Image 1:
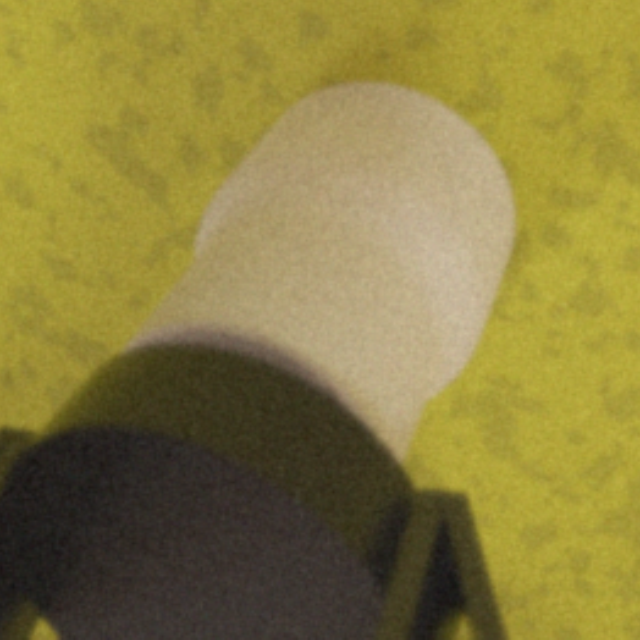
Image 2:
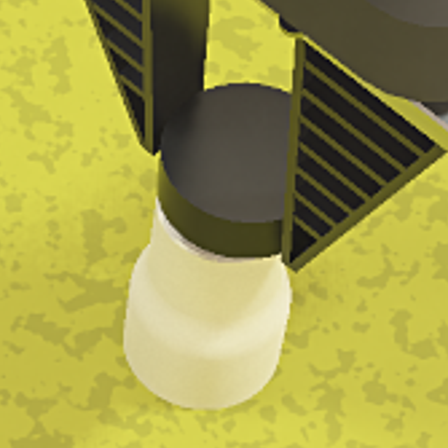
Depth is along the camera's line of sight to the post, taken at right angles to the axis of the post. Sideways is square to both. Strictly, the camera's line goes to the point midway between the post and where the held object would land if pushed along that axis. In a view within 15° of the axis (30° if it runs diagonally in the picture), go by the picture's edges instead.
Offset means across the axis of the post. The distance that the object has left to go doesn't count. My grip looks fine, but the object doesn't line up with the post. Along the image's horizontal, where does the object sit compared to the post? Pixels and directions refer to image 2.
To the right of it.
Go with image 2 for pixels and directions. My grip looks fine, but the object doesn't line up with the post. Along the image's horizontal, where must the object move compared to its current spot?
To the left of it.
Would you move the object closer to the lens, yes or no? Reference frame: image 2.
No
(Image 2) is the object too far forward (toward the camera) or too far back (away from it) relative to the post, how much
too far forward, 1 mm
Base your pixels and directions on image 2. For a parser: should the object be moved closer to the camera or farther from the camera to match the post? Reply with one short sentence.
It should be moved farther from the camera.
